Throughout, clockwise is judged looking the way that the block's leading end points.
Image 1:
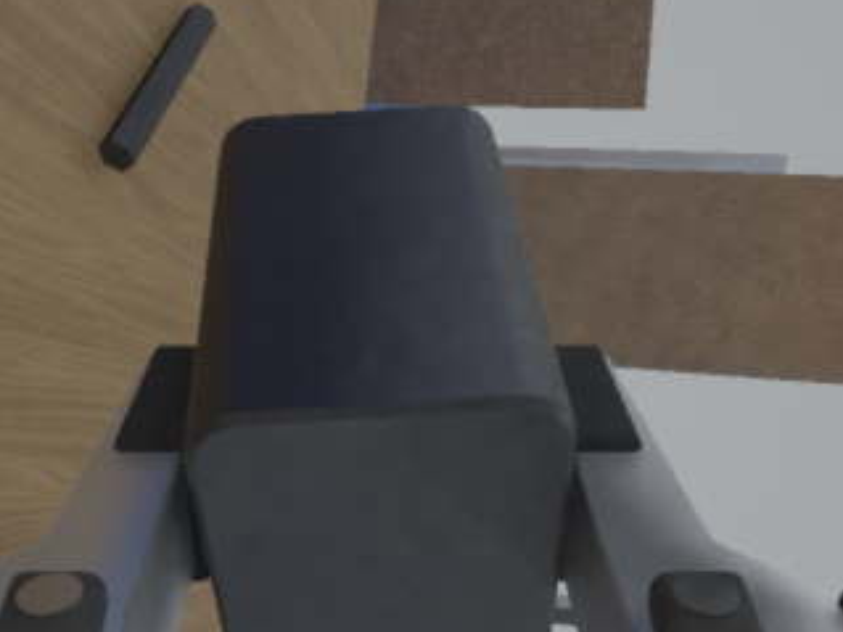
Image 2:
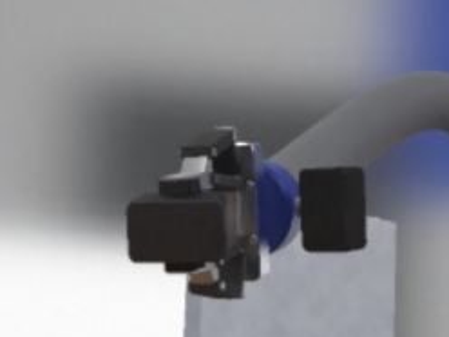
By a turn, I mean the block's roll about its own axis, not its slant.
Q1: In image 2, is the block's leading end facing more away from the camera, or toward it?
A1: Toward
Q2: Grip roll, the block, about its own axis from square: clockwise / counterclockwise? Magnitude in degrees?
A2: Counterclockwise, 2°
